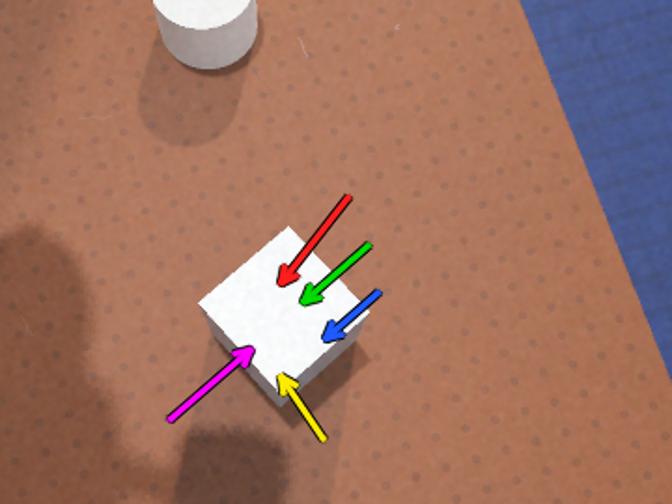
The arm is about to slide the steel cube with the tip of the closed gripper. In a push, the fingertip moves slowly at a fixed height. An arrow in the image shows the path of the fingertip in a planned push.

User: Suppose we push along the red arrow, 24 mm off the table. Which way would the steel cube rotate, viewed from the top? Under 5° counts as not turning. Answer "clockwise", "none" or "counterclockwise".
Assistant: counterclockwise
